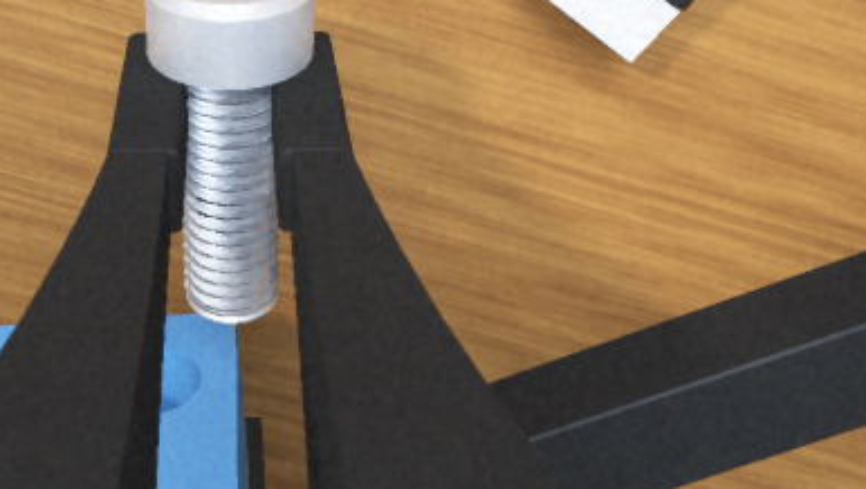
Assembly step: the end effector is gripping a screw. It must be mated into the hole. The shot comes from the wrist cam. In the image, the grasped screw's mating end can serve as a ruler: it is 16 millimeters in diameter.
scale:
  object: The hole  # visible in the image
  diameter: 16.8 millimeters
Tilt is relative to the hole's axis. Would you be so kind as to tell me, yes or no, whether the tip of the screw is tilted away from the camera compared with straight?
Yes
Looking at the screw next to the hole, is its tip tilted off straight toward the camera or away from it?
Its tip is tilted off away from the camera.
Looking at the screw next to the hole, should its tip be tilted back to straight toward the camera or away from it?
Its tip should be tilted back toward the camera.
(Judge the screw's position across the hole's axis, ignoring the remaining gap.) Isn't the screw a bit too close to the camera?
Yes
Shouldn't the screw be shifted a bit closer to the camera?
No
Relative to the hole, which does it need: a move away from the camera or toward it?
away
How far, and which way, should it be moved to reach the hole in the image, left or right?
15 mm left
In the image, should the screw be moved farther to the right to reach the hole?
No
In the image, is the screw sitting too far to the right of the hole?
Yes
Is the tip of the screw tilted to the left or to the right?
The tip is tilted to the left.
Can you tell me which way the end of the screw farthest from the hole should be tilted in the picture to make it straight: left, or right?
Left
